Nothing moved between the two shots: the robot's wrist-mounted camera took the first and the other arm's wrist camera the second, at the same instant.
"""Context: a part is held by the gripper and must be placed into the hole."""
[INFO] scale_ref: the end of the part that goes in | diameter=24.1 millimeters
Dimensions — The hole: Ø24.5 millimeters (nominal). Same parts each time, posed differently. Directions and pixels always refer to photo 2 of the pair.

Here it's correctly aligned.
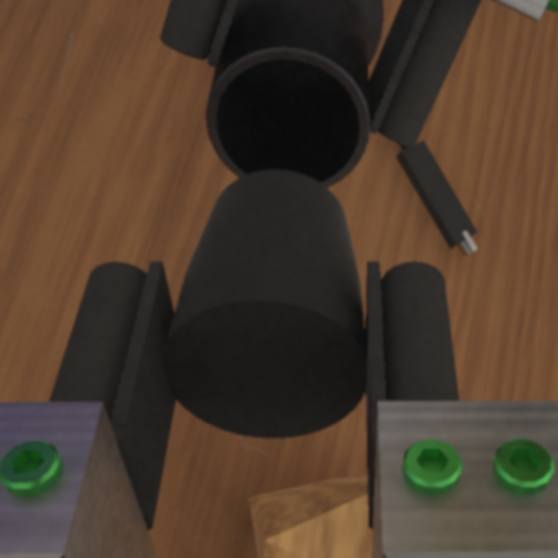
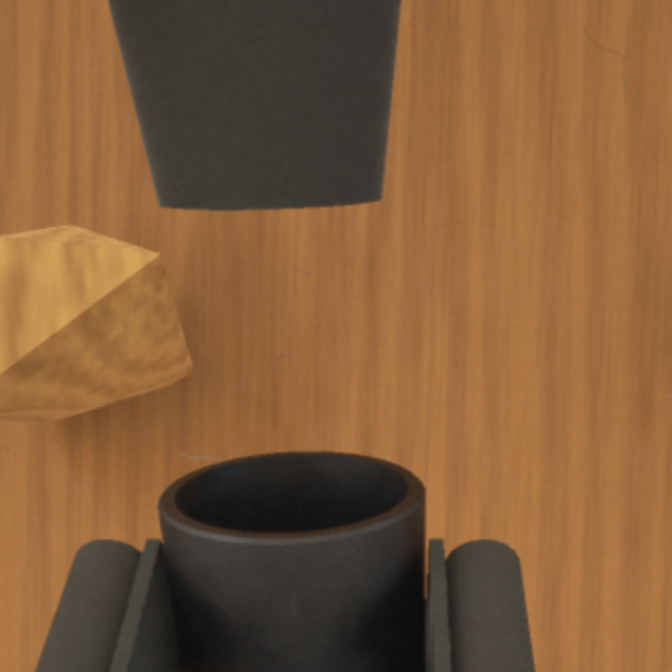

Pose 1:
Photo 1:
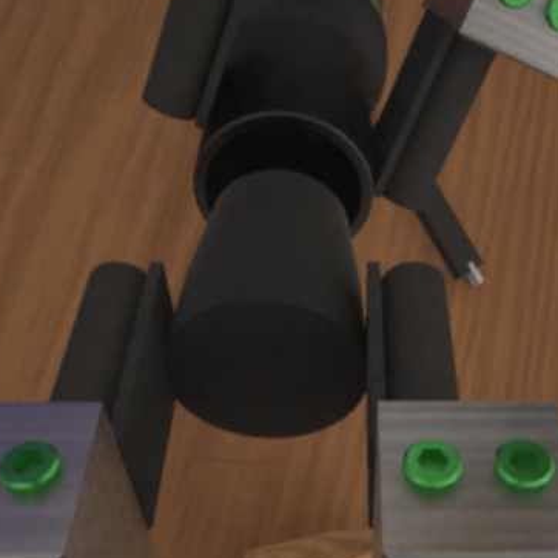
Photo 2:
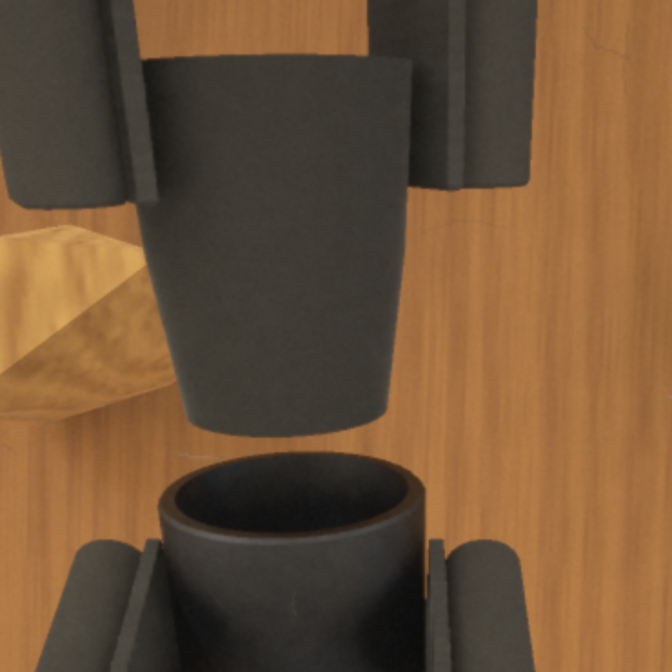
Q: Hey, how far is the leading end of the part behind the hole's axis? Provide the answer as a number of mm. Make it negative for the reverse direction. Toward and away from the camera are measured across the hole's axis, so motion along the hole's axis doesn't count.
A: -0.1
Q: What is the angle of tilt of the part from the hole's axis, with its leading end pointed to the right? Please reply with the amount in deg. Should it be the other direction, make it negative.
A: 0
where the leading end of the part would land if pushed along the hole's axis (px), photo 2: (293, 490)

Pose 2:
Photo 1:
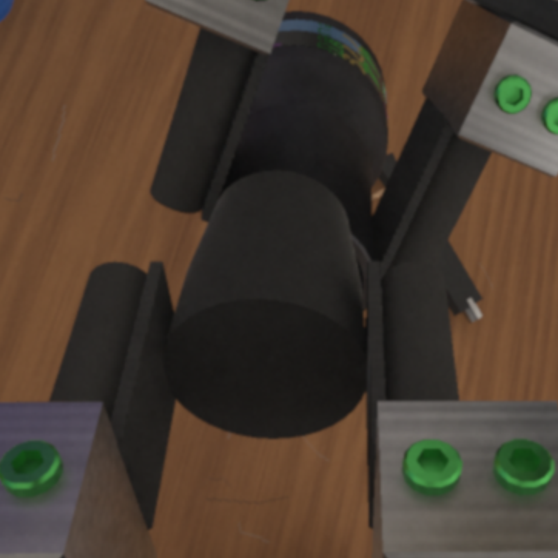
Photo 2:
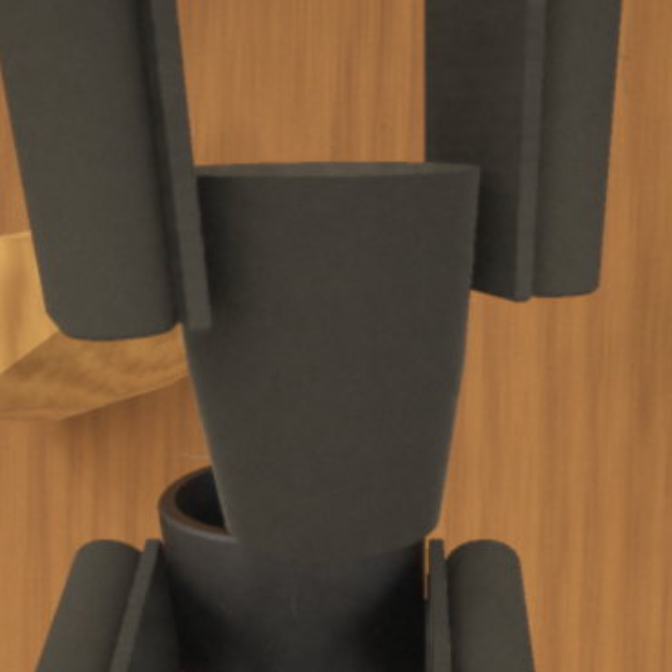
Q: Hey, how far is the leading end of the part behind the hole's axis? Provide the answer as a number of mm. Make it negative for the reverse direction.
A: -10.8
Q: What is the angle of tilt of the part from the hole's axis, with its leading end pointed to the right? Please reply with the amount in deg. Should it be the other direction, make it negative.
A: -1
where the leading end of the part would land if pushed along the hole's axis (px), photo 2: (333, 525)

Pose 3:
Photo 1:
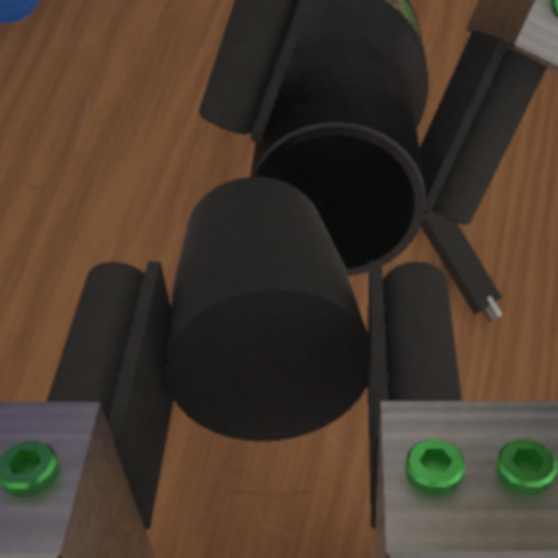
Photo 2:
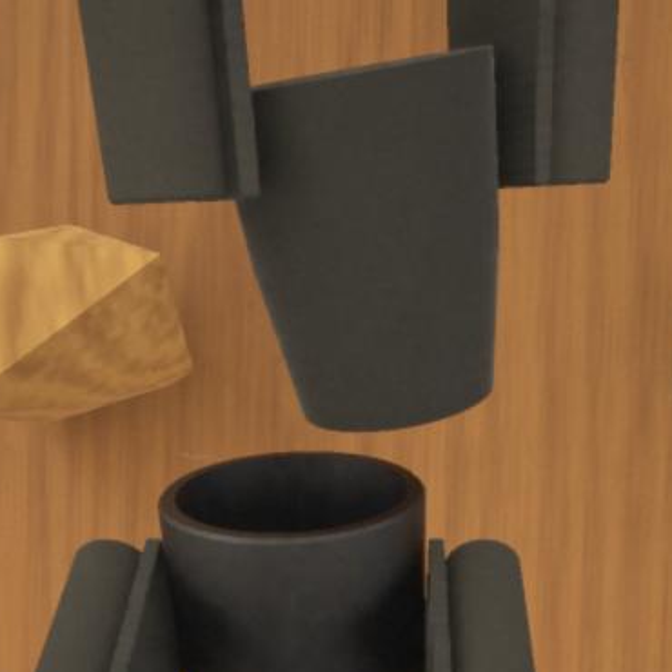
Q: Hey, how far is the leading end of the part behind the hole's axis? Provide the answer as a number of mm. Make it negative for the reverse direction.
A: +4.2
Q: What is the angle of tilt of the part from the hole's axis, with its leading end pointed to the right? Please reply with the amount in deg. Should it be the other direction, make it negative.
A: +8
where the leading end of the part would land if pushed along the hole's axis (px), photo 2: (398, 473)

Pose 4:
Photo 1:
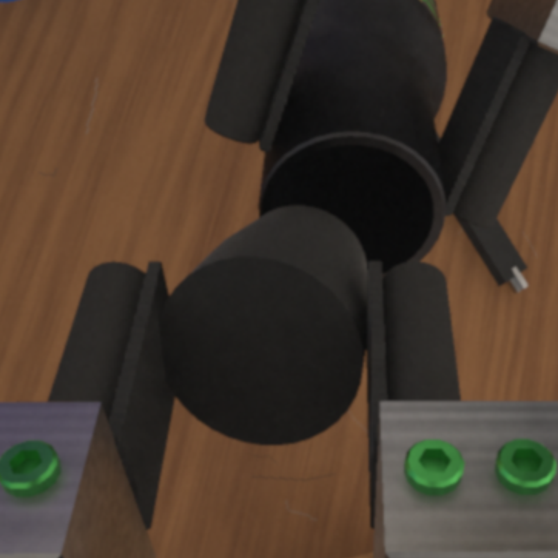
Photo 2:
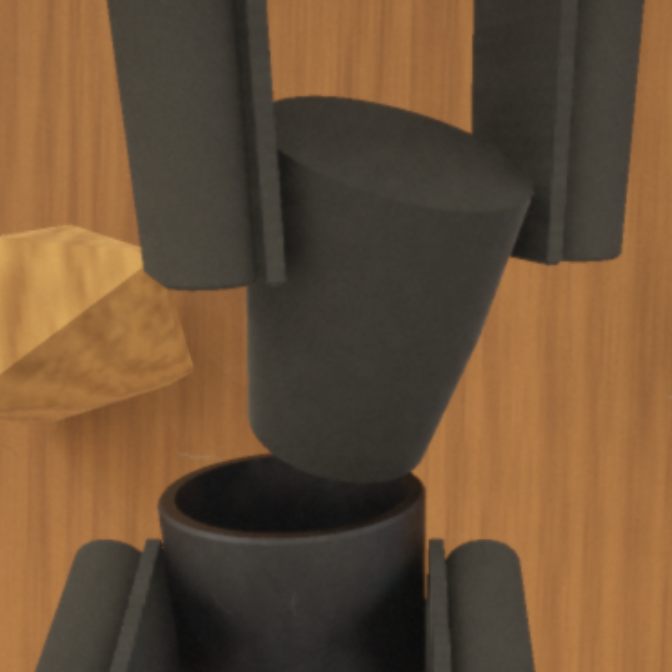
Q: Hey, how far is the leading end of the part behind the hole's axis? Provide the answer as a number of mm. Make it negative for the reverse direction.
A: +9.1
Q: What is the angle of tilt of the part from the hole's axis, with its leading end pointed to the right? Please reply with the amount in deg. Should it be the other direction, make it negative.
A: -13
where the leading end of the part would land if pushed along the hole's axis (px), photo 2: (340, 461)
